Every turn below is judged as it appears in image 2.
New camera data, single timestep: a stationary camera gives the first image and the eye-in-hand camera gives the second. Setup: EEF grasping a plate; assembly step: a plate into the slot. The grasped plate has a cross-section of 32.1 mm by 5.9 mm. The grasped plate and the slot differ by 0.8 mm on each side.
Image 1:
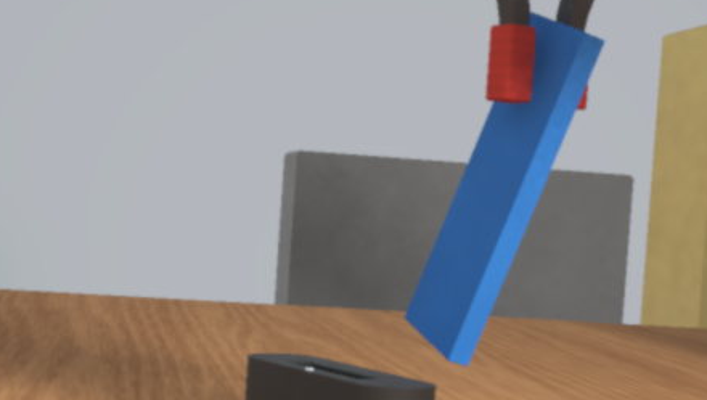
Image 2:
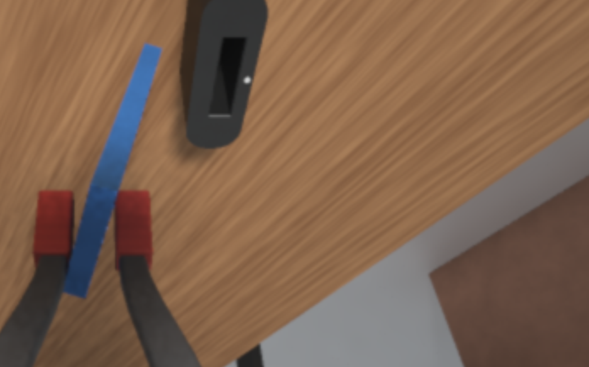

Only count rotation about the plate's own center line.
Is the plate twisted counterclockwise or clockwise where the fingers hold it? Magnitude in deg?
14 degrees clockwise

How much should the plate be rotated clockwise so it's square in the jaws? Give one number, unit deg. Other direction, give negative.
-14
